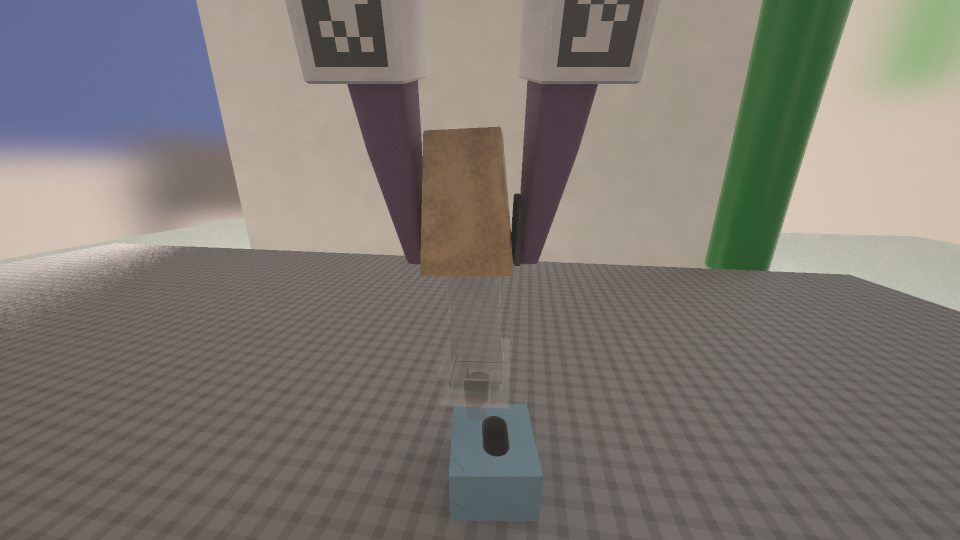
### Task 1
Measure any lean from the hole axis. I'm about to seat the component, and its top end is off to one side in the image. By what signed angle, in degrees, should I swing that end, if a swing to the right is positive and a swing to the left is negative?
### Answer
2°
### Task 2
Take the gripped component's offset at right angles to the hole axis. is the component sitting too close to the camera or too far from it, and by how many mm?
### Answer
too far from the camera, 3.1 mm
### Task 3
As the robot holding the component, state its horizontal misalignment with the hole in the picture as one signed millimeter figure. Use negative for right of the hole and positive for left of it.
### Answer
+5.6 mm
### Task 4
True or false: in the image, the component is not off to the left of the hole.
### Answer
False
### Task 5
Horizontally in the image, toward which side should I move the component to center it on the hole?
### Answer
The right.
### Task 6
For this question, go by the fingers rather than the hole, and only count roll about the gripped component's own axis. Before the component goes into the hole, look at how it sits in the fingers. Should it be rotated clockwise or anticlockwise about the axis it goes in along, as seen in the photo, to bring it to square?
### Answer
It should be rotated anticlockwise.
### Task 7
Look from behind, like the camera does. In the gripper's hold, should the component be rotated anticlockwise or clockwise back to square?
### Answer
It should be rotated anticlockwise by 6 degrees.
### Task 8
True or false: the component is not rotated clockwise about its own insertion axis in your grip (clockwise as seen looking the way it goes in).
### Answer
False
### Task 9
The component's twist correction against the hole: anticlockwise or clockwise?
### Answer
The twist correction is anticlockwise.
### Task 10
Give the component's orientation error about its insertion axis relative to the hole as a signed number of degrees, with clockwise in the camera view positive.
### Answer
6°
